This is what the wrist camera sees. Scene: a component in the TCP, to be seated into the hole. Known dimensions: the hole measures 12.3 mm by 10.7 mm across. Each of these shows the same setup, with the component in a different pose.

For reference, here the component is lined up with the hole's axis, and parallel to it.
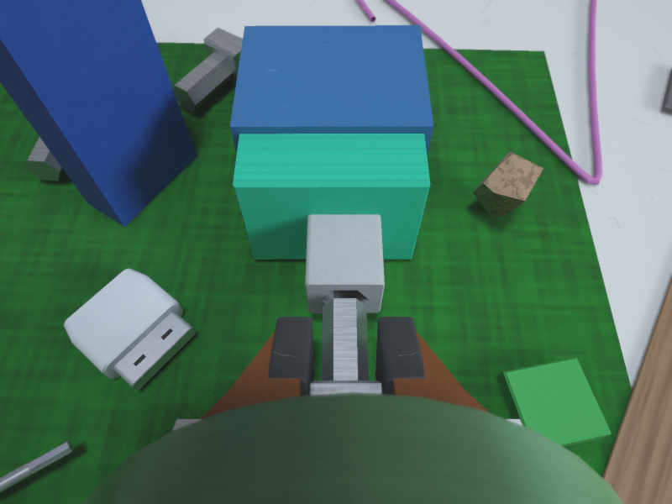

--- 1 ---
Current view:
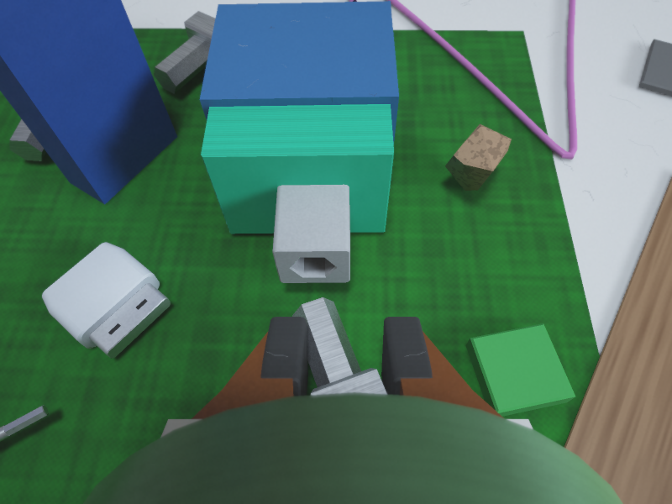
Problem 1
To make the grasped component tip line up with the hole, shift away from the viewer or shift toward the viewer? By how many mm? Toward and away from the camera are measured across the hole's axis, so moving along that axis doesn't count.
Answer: 1.9 mm toward
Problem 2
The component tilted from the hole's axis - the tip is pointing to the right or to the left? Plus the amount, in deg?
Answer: 20° left
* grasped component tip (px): (313, 308)
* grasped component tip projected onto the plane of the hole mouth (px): (314, 271)

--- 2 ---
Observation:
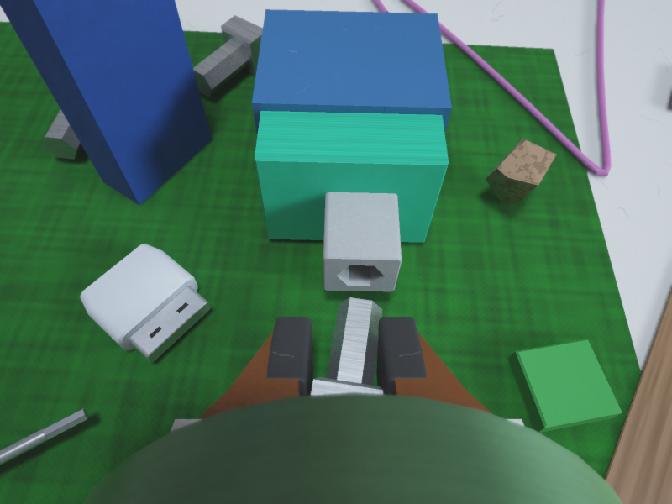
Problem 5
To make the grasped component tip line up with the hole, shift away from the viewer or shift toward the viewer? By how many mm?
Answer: 1.6 mm toward
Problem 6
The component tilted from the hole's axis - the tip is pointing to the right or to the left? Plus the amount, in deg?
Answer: 8° right
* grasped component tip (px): (360, 306)
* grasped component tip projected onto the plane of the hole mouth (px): (360, 278)

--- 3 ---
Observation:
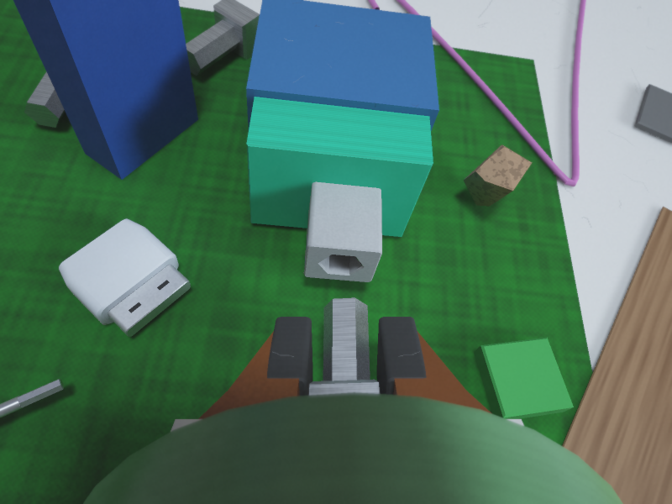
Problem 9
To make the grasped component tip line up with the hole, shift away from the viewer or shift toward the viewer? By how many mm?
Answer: 1.2 mm away
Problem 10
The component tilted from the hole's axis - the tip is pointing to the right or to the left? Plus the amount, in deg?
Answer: 2° left
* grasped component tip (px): (345, 306)
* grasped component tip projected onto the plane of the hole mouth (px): (346, 263)

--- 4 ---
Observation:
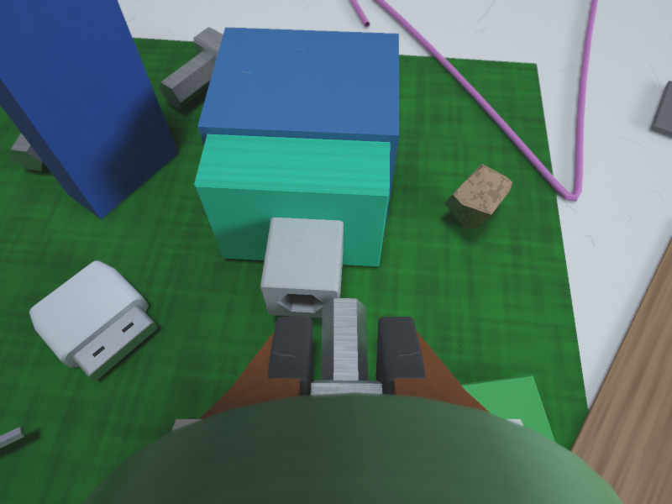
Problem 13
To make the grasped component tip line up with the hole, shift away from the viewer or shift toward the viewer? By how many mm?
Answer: 2.0 mm away
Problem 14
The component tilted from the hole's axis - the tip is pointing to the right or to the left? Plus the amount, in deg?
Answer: 4° left
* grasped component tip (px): (344, 306)
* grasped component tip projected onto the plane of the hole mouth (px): (344, 304)

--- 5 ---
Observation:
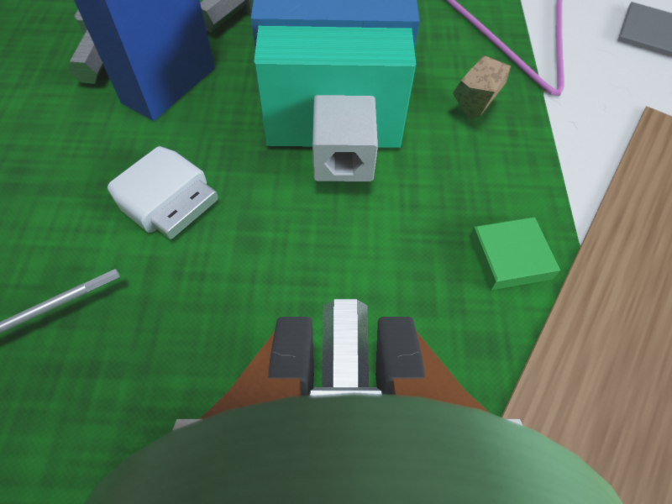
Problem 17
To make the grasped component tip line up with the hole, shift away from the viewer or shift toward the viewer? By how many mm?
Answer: 5.0 mm away
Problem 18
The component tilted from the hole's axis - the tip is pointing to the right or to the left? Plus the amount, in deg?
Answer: 0°
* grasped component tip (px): (345, 305)
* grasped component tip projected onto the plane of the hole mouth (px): (343, 153)

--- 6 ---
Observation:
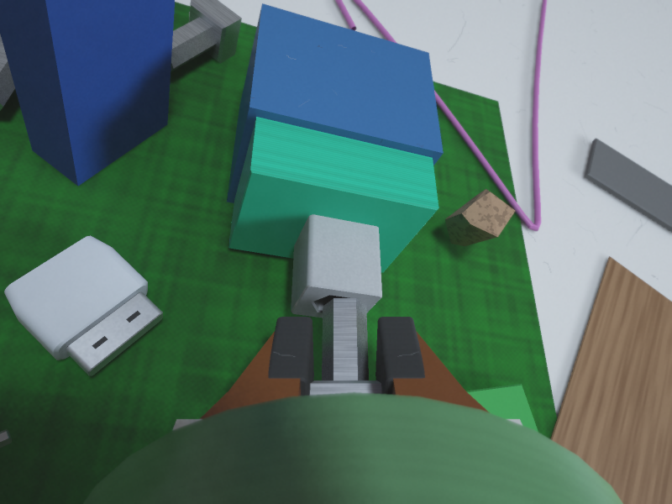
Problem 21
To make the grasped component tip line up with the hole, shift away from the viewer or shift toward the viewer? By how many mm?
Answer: 0.2 mm toward
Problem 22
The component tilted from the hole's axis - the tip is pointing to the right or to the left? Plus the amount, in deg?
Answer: 0°
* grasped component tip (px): (344, 306)
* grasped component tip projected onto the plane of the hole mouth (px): (344, 305)

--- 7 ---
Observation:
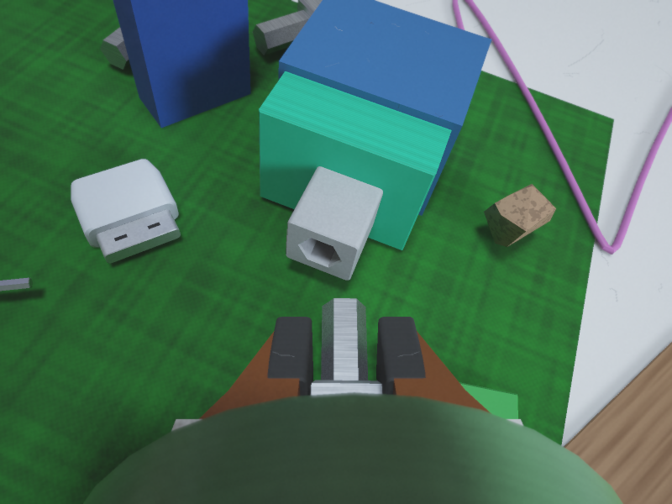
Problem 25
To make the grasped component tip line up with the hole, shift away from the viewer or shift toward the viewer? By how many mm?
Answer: 1.5 mm toward
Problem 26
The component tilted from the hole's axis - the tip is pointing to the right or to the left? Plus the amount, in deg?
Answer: 21° left
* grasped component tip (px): (343, 306)
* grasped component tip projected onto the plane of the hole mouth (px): (357, 272)
